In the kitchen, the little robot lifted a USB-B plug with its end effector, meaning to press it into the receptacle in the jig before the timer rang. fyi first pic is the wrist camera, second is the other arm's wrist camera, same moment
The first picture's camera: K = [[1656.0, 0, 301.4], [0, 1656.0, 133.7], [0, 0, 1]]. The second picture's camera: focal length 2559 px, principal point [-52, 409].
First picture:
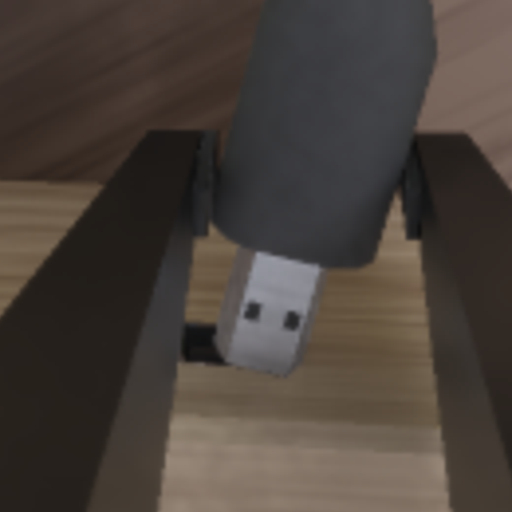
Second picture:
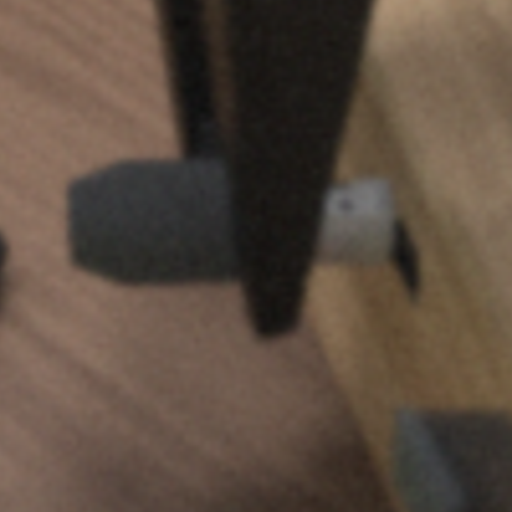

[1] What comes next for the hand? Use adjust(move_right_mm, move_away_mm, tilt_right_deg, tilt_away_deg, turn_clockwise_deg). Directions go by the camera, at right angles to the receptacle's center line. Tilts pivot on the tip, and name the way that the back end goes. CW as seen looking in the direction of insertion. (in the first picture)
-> adjust(-3.0, 3.9, -14, 3, 5)
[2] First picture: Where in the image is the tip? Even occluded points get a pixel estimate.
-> [257, 352]
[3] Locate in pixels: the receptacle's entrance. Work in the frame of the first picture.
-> [224, 344]
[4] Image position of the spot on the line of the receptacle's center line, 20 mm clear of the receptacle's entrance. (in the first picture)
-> [222, 138]
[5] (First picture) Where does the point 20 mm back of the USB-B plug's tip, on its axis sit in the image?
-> [315, 151]
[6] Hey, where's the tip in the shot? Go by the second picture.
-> [389, 219]
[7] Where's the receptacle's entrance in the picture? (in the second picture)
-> [406, 258]
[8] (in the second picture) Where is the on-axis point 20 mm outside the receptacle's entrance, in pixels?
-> [242, 295]
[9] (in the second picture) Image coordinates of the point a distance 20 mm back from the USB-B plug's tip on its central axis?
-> [217, 221]
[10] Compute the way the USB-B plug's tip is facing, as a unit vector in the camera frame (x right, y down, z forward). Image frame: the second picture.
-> [1.00, -0.01, -0.02]
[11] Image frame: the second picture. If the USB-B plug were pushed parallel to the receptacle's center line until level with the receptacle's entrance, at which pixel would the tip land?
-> [398, 217]
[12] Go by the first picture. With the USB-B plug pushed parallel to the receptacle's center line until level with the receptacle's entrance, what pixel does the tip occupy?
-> [257, 363]
